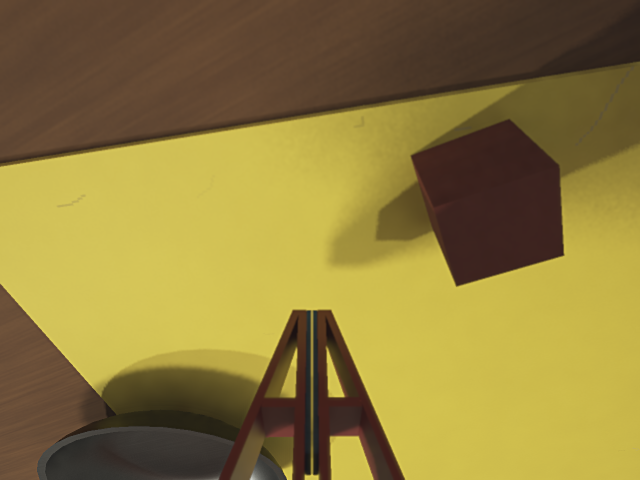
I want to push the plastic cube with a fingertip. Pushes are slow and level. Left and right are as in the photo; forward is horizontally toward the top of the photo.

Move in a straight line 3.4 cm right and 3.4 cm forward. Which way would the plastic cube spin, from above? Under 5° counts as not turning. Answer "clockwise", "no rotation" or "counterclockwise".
clockwise
